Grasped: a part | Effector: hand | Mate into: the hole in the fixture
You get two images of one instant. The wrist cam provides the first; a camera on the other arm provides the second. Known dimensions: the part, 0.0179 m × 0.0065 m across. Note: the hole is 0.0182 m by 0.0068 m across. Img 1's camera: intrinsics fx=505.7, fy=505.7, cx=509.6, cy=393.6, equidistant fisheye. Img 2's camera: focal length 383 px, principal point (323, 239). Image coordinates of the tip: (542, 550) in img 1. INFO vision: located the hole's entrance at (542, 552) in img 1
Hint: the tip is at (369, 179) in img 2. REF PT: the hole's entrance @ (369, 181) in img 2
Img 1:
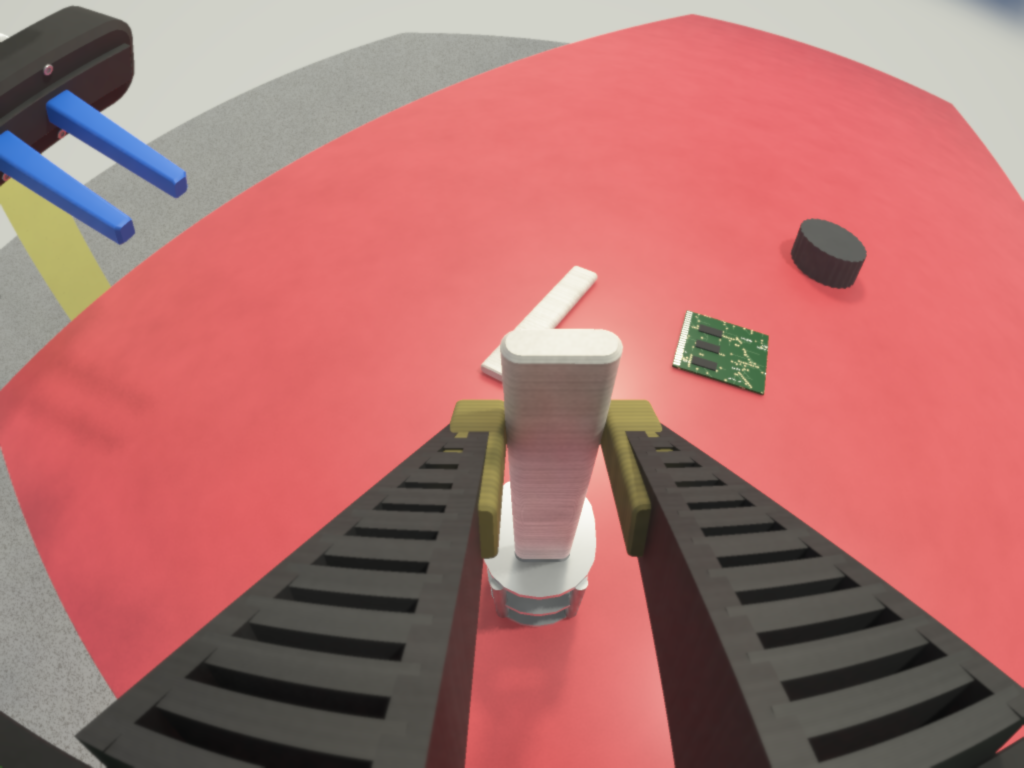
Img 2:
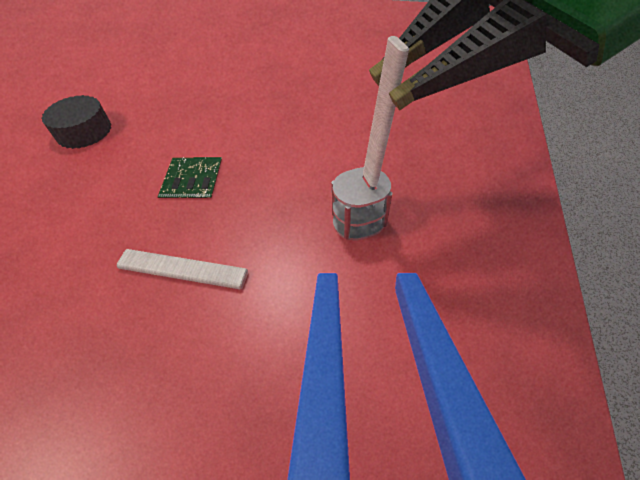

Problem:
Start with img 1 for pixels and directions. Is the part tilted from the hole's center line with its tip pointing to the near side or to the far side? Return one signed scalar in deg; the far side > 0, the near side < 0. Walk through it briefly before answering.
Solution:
Tip at (542, 550)
50 mm back along its center line: (548, 490)
If it were straight, that would be at (548, 473)
The difference has a component of 16.6 px to the near side
At about 3.69 px/mm, that's 16.6 / 3.69 = 4.5 mm
Its rear end leans asin(4.5 / 50) = 5° that way, so its tip points to the far side
=> 5

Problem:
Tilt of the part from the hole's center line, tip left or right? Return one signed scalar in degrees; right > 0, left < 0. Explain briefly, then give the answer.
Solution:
Tip at (542, 550)
50 mm back along its center line: (548, 490)
If it were straight, that would be at (548, 473)
The difference has a component of 1.5 px right
At about 4.25 px/mm, that's 1.5 / 4.25 = 0.4 mm
Its rear end leans asin(0.4 / 50) = 0° that way
=> 0

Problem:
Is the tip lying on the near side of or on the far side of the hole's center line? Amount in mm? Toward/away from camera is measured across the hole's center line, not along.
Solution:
0.0 mm
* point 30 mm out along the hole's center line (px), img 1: (545, 513)
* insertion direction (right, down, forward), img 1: [0.03, 0.63, 0.77]
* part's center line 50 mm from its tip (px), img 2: (381, 124)
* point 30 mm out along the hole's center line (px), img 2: (372, 151)
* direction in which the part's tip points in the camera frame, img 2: [-0.06, 0.63, 0.78]
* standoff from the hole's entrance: 2.0 mm
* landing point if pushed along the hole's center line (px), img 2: (369, 181)
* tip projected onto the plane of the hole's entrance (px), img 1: (542, 552)
